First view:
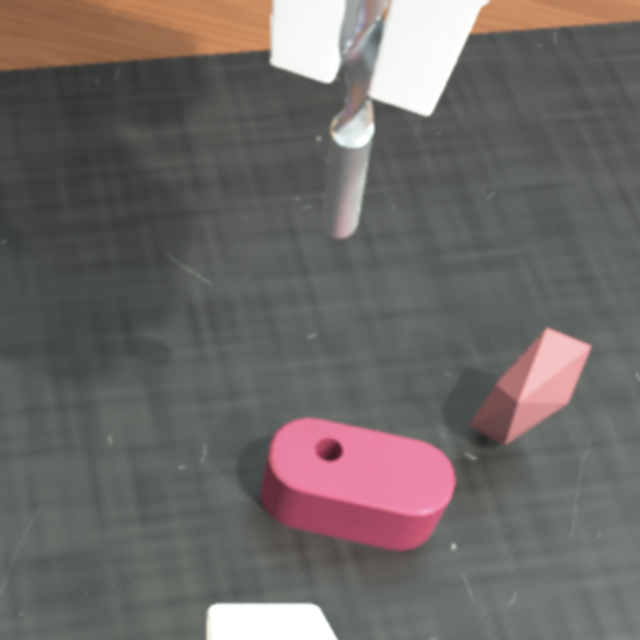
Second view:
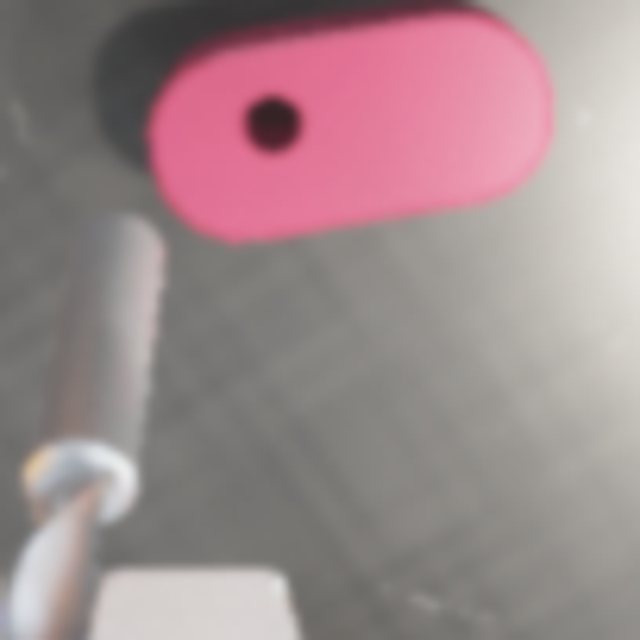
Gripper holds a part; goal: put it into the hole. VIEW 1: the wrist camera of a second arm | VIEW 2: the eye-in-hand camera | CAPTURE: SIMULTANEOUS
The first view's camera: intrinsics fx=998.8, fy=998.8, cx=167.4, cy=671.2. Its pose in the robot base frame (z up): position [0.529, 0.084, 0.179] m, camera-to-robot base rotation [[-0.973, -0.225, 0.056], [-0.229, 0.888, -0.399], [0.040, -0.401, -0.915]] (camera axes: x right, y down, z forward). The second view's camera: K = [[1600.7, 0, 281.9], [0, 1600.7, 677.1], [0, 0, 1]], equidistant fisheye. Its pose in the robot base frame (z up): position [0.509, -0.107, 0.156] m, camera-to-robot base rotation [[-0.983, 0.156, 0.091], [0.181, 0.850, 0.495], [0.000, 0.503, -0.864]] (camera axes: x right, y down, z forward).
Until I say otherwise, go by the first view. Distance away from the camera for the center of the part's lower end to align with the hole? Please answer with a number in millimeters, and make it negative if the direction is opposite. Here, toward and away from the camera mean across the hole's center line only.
-3.8

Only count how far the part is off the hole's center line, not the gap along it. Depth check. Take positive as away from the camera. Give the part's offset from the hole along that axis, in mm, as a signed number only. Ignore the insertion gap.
+3.8

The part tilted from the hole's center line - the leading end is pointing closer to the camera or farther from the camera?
farther

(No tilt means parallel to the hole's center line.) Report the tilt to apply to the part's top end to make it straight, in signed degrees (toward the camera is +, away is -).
-18°

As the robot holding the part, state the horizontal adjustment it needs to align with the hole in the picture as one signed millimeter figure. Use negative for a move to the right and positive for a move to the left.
-11.1 mm

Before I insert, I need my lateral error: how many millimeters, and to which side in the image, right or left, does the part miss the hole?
11.1 mm, left

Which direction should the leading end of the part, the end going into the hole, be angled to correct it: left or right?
left

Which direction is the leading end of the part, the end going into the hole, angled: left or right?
right
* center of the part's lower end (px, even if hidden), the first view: [339, 223]
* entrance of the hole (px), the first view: [329, 449]
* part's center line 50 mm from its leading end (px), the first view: [366, 26]
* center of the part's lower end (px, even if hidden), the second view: [117, 246]
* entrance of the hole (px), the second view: [272, 124]
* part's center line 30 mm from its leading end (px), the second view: [76, 507]
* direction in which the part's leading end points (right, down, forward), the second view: [0.01, -0.74, 0.67]
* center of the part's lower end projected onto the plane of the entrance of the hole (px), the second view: [171, 106]
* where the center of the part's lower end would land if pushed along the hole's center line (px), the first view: [289, 426]
